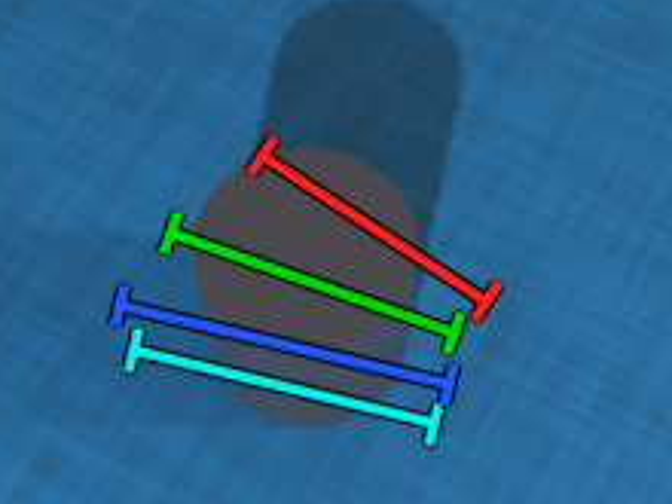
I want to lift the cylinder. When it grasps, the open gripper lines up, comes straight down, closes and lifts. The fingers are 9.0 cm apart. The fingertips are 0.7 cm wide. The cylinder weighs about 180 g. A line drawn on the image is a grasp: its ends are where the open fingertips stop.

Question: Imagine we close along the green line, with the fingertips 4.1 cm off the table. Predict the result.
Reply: It's held firmly, and lifts cleanly.
